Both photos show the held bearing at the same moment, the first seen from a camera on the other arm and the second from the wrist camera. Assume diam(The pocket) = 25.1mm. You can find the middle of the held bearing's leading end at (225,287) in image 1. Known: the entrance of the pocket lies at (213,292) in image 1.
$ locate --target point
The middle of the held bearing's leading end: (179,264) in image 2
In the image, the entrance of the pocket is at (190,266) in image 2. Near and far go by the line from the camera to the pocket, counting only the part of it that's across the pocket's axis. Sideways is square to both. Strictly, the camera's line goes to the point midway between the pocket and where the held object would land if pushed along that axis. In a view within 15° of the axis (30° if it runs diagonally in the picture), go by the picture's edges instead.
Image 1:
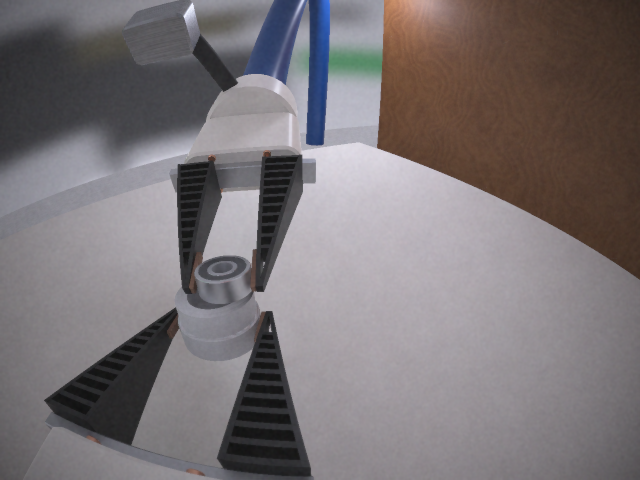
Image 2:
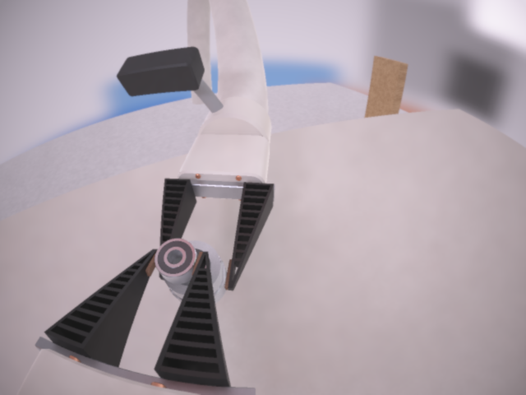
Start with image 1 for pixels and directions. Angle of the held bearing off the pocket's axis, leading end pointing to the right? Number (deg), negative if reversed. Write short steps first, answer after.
Leading end at (225,287)
10 mm back along its center line: (222,267)
If it were straight, that would be at (222,267)
The difference has a component of 0.3 px to the left
At about 2.31 px/mm, that's 0.3 / 2.31 = 0.1 mm
Its back end leans asin(0.1 / 10) = 1° that way, so its leading end points to the right
Final answer: 1
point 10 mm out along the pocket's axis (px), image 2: (185,258)
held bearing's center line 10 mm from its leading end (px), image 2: (174,256)
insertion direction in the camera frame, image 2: [0.00, 0.67, 0.74]
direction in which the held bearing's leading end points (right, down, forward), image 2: [-0.01, 0.66, 0.75]
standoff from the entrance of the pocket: 2.3 mm
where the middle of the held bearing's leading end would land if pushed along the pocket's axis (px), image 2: (180,266)
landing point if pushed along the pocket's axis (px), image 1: (226,292)
